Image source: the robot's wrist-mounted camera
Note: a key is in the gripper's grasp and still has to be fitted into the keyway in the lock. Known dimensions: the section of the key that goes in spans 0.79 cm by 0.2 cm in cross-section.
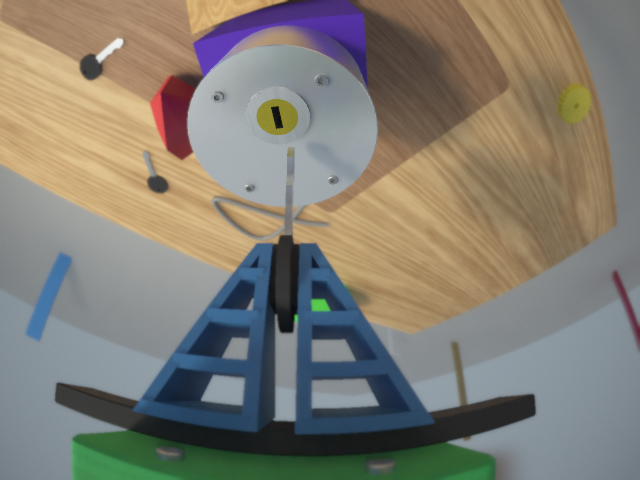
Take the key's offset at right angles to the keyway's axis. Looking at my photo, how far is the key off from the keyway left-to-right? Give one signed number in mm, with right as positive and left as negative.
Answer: +7 mm
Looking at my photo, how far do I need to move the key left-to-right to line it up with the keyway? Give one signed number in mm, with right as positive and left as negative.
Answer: -7 mm
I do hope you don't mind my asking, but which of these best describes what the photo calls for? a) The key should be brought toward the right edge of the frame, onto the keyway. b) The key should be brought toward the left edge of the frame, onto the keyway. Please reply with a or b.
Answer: b
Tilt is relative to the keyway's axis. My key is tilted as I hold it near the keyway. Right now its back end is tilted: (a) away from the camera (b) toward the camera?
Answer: a
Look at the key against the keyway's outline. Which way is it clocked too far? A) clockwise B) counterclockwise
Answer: A
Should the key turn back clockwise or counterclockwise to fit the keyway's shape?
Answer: counterclockwise
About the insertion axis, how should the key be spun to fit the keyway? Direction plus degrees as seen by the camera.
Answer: CCW 7.7°
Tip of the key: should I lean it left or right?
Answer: Right.
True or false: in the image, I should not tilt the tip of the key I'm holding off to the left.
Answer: True
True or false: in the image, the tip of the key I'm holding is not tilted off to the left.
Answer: False
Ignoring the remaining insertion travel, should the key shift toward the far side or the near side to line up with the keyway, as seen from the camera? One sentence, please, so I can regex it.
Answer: It should shift toward the near side.
